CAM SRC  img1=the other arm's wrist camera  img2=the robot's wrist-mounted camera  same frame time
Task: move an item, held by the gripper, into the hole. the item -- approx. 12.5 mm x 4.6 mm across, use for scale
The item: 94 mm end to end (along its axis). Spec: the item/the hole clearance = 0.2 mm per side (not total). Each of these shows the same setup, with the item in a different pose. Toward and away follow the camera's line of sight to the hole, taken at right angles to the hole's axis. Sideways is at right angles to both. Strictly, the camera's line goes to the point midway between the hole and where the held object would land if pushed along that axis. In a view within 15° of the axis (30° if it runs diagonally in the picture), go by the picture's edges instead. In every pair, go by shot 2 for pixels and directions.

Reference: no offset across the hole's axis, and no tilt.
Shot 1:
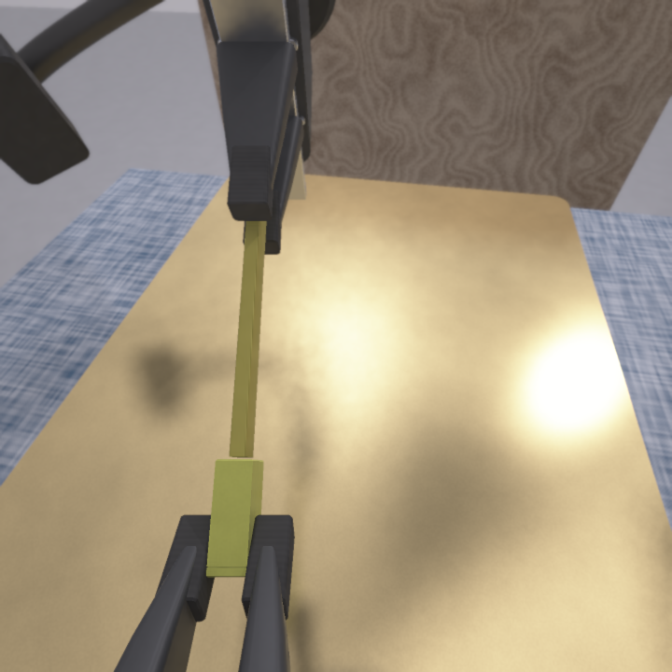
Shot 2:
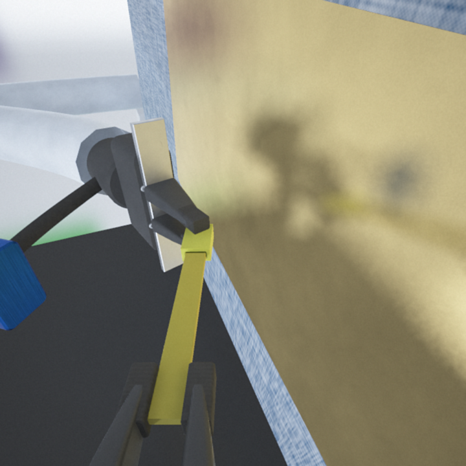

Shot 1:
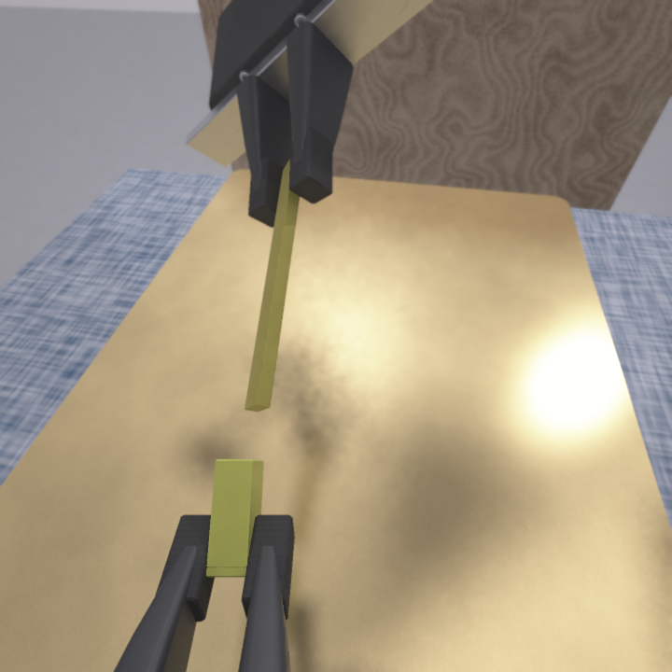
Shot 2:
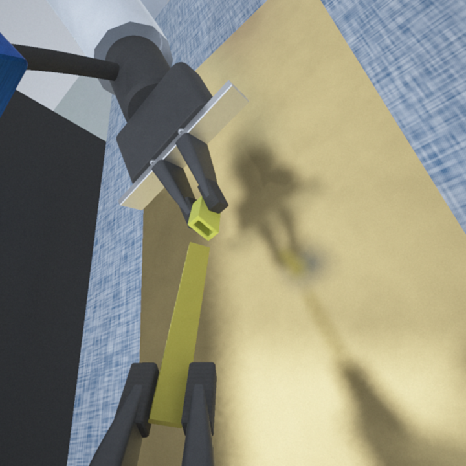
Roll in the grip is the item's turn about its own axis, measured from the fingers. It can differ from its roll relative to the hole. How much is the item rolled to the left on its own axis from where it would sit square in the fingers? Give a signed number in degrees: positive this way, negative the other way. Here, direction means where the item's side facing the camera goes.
-20.5
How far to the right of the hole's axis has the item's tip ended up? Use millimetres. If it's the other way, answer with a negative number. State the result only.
-1
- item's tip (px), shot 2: x=199, y=247

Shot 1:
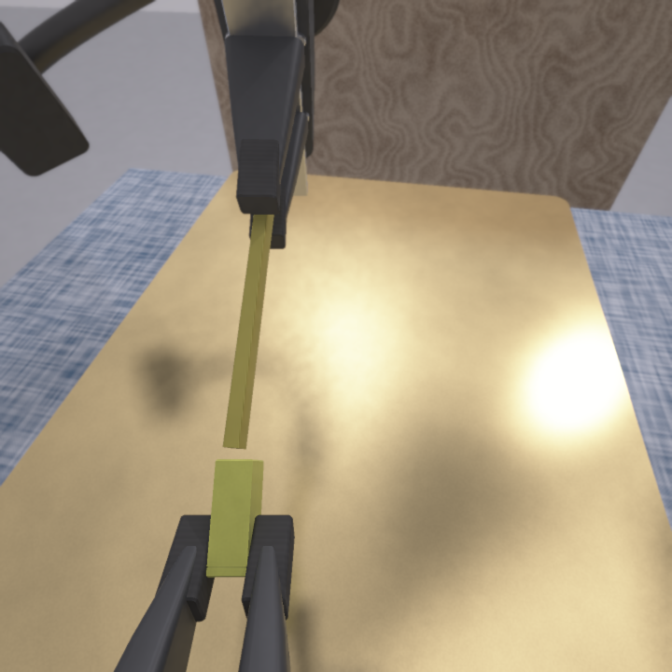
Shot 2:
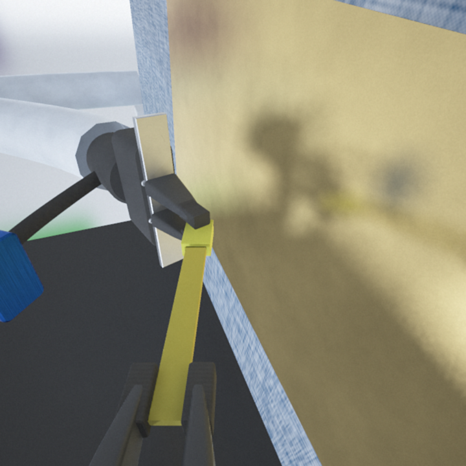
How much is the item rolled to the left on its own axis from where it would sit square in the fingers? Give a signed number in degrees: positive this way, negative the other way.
0.0
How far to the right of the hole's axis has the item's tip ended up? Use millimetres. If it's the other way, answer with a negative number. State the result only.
0
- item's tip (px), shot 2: x=196, y=250

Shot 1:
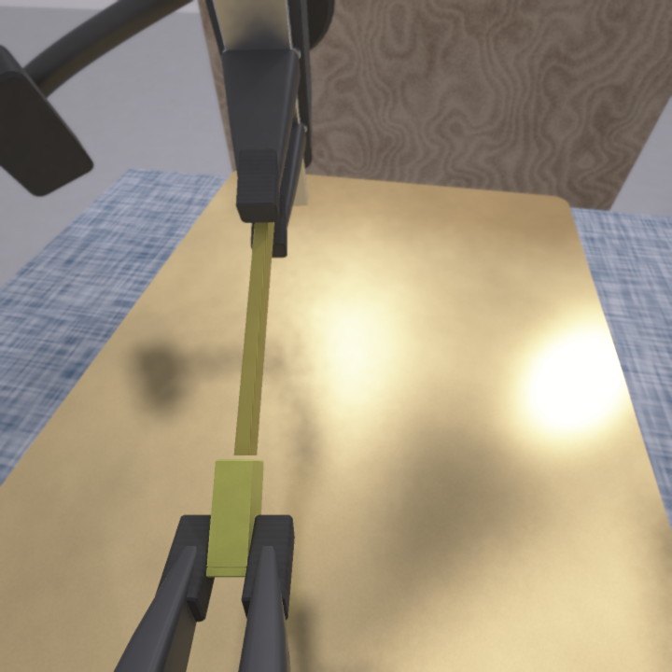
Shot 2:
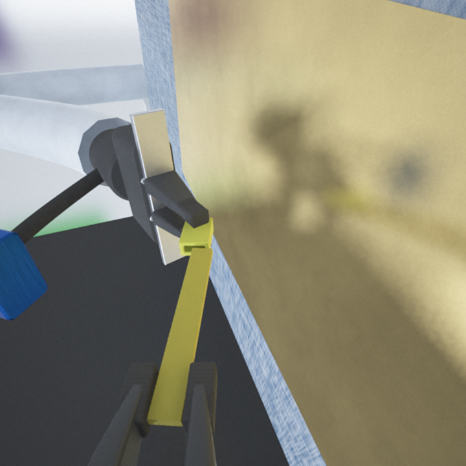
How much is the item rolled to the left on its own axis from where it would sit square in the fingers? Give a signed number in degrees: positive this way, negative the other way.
0.0
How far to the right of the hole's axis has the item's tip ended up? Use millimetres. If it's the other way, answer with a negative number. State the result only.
5
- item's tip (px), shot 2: x=202, y=250

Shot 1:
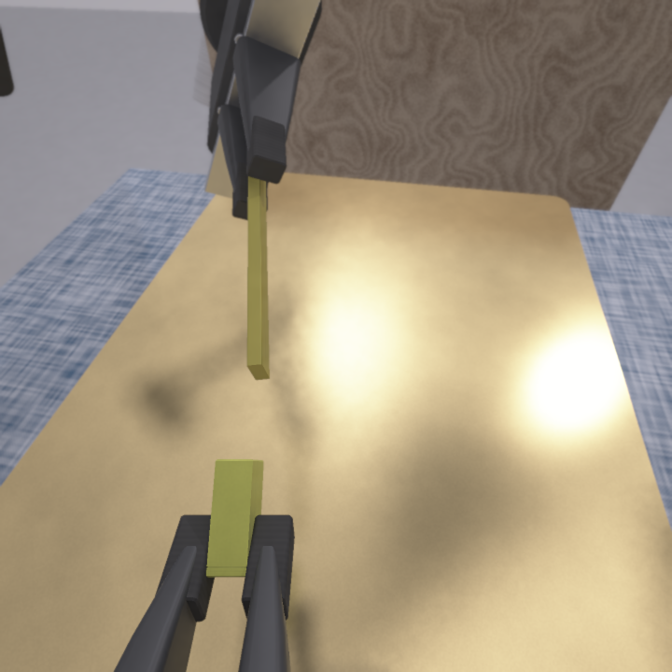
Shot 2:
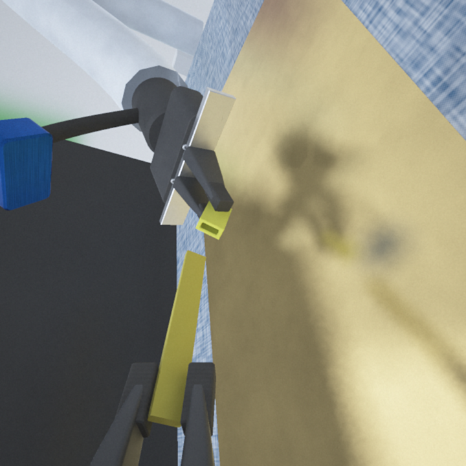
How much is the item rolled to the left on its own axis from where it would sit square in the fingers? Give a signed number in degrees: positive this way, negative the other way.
-28.1
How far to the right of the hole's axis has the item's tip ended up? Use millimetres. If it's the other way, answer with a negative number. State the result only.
-1
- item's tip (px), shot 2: x=195, y=255

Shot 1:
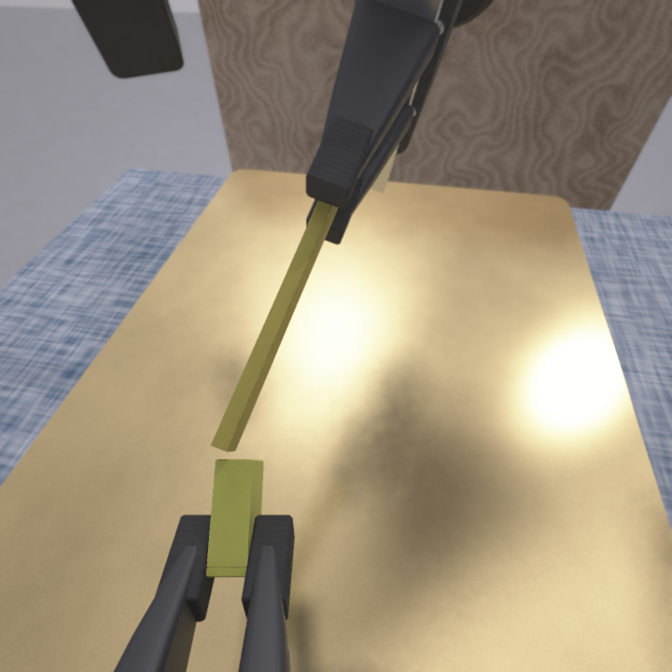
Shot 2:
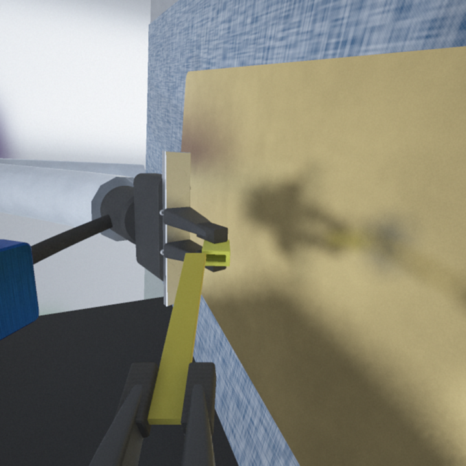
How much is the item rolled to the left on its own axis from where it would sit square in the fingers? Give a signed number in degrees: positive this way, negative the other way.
-0.7
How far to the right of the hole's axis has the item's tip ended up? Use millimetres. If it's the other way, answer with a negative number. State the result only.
-13
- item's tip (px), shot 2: x=195, y=255
